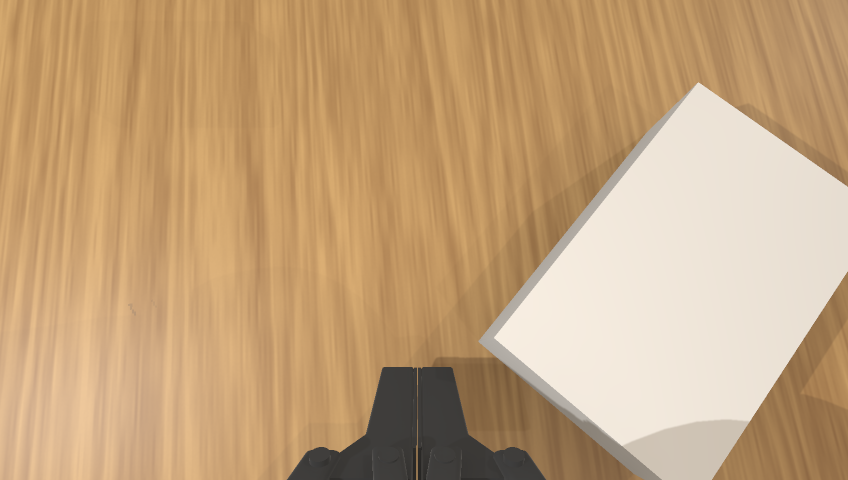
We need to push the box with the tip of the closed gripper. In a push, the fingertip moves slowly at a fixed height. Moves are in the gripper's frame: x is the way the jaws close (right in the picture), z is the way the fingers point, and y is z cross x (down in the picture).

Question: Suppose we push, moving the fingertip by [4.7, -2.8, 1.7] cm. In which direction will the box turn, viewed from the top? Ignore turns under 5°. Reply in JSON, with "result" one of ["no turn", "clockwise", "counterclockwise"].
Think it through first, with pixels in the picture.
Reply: The push goes from [417, 394] to [566, 287].
In the picture, it goes mostly right.
The center of mass is at [665, 282]. Projected to the push's height, it's at [659, 284].
The push's line passes above the center of mass.
Pushing right, above the center of mass, turns it clockwise.
Answer: {"result": "clockwise"}
